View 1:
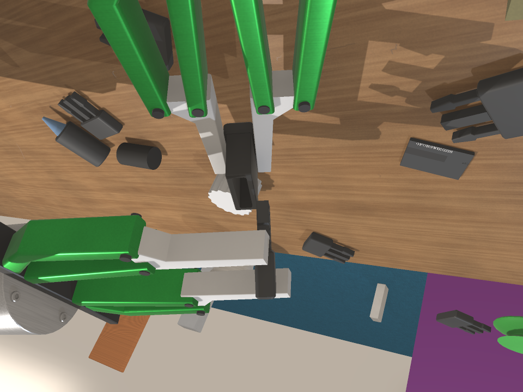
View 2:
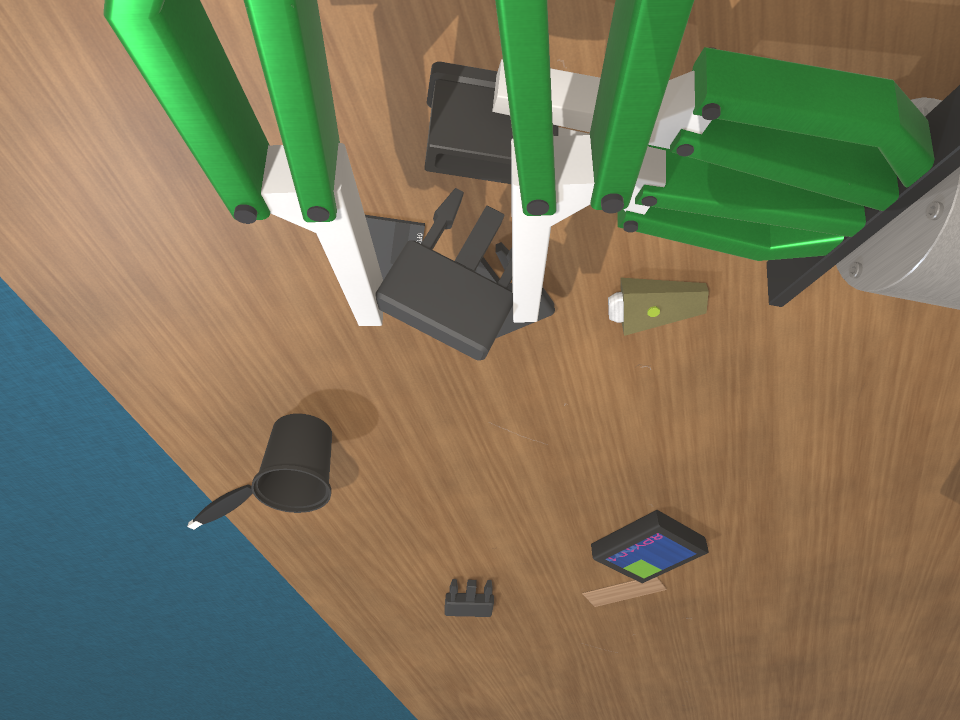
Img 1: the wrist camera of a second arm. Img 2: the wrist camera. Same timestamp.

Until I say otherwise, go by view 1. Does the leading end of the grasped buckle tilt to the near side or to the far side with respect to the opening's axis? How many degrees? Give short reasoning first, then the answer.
If it were straight, the grasped buckle would be seen about 63° from end-on
It's seen about 84° from end-on
Its rear end leans 84 - 63 = 21° to the far side, so its leading end points to the near side
So: 21° to the near side
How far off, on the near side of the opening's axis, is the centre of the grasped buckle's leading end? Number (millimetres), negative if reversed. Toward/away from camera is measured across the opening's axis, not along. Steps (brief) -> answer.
View 1: leading end at (263, 203), opening at (242, 193)
View 2: leading end at (494, 213), opening at (489, 168)
Let g be the gap along the axis, d the offset away from view 1's camera, and s the offset to the right in view 1
s ≈ 9.3 mm
In view 1 it looks 4.3 mm out along the axis: 0.88 g + 0.48 d - 0.01 s = 4.3
In view 2 it looks 2.2 mm across the axis (right is positive): -0.98 d - 0.22 s = 2.2
Solving: g = 7.4 mm, d = -4.3 mm
So: +4.3
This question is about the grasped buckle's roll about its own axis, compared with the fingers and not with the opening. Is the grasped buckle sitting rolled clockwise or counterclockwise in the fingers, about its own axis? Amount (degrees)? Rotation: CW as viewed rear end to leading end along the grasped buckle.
15° clockwise
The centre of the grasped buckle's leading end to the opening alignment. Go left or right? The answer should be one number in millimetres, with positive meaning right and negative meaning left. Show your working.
Leading end at (263, 203), opening at (242, 193)
Gap along the axis ≈ 7.4 mm
Pushed straight in, it lands at (263, 189)
Its miss has a component of 20.2 px right
Scale that way ≈ 2.16 px/mm
Offset = 20.2 / 2.16 = 9.4 mm
So: -9.4
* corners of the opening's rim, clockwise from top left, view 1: (231, 178), (246, 177), (252, 207), (240, 208)
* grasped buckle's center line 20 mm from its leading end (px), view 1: (265, 248)
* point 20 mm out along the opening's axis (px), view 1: (242, 233)
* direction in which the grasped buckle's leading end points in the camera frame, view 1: [-0.04, -0.99, 0.12]
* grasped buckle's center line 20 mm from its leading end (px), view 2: (463, 268)
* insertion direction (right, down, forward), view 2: [0.07, -0.92, 0.39]
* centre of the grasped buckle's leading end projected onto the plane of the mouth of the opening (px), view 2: (496, 191)
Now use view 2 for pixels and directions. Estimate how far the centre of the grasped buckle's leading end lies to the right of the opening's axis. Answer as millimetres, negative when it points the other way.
+2.2
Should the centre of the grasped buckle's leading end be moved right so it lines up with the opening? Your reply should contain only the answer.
no
